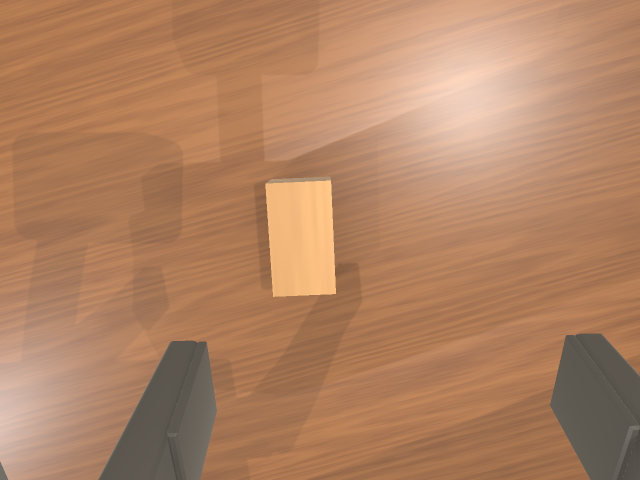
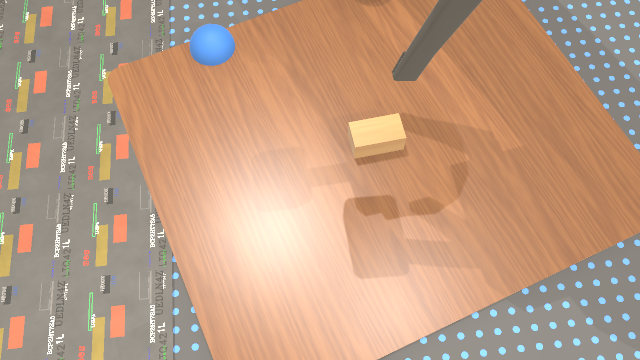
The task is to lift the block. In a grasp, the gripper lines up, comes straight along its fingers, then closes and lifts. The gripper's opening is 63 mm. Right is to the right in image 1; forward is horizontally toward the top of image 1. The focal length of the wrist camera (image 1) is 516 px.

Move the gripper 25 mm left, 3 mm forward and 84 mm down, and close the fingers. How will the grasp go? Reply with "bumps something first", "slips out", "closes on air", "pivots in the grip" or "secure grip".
closes on air

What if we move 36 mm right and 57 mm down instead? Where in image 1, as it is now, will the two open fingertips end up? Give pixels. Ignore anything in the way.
(377, 288) and (594, 284)

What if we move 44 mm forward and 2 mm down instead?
(204, 129) and (575, 121)

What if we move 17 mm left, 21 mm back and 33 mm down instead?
(176, 393) and (423, 389)
